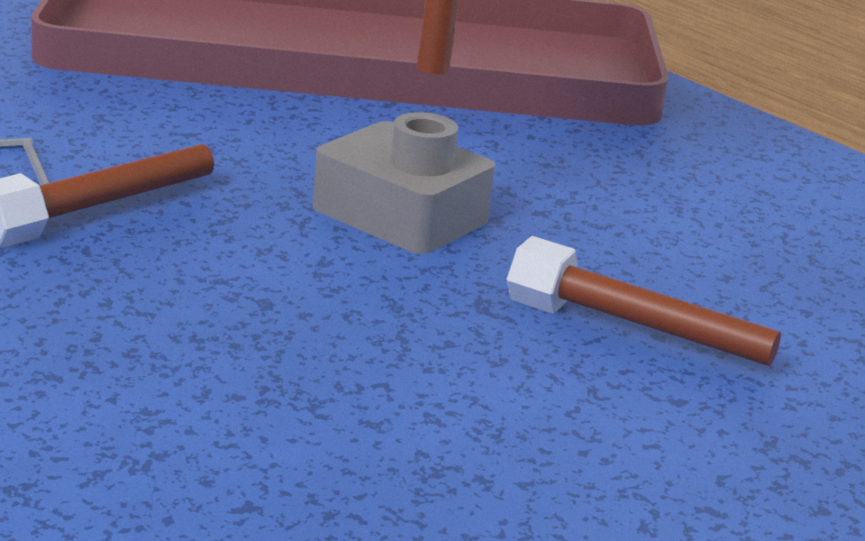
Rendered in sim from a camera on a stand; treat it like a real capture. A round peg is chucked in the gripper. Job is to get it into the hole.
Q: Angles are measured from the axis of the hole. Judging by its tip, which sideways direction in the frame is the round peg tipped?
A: Left
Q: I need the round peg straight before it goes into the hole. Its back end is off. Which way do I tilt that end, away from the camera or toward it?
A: Toward the camera.
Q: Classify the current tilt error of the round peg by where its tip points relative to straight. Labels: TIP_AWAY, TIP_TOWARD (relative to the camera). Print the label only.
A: TIP_TOWARD
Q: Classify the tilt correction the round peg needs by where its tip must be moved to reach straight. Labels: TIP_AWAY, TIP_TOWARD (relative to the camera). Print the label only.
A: TIP_AWAY
